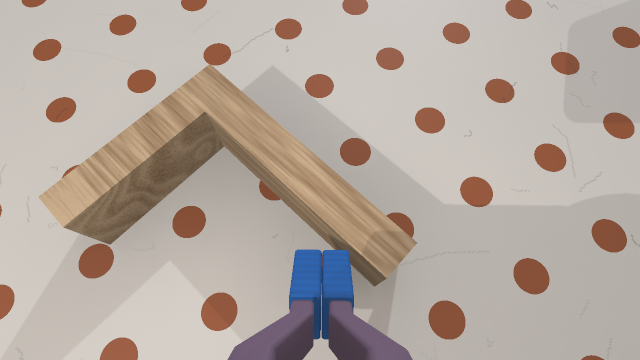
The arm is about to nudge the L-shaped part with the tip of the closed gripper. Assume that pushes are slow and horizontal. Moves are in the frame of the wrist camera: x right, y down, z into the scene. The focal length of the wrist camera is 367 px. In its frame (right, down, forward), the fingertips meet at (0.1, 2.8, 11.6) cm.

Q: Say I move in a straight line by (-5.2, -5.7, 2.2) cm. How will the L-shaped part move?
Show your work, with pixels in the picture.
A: The push goes from (321, 269) to (183, 103).
In the picture, it goes mostly up.
The center of mass is at (236, 171). Projected to the push's height, it's at (231, 162).
The push's line passes through the center of mass.
Pushing up, through the center of mass, slides it with almost no turn.
Answer: It slides along with almost no turn.
